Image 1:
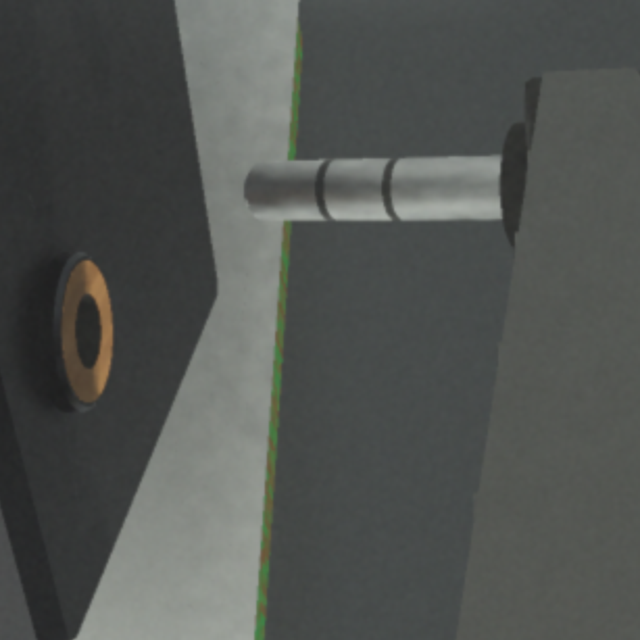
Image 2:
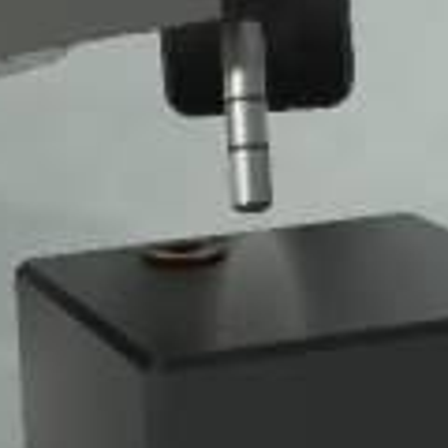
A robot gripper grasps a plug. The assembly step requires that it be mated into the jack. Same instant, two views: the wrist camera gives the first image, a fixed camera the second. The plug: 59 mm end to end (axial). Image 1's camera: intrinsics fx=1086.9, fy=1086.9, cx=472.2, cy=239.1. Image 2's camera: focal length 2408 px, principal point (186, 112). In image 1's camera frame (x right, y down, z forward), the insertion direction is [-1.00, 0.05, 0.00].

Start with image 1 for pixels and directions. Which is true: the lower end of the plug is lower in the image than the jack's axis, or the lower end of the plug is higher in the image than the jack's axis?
higher
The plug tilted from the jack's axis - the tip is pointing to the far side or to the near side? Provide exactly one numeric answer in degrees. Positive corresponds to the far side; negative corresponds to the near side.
20
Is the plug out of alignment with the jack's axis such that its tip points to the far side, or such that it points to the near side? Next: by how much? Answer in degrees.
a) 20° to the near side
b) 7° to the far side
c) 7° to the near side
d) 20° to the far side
d
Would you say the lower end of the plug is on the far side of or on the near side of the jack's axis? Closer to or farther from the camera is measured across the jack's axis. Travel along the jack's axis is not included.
far side
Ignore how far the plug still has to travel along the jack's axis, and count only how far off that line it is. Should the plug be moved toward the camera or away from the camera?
toward the camera
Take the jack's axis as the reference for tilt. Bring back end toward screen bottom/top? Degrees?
Toward screen top, 3°
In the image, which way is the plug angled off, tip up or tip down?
Tip up
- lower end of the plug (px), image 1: (254, 191)
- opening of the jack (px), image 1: (88, 331)
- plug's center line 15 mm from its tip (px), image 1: (381, 189)
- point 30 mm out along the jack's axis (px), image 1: (429, 315)
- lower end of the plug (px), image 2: (252, 211)
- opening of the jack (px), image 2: (183, 248)
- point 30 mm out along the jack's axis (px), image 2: (175, 67)
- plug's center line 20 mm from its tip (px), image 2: (244, 82)
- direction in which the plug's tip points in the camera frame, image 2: [0.06, 0.98, -0.17]
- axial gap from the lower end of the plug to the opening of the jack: 0.0109 m
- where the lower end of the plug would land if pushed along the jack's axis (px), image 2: (255, 280)
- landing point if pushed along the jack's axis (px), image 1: (153, 195)
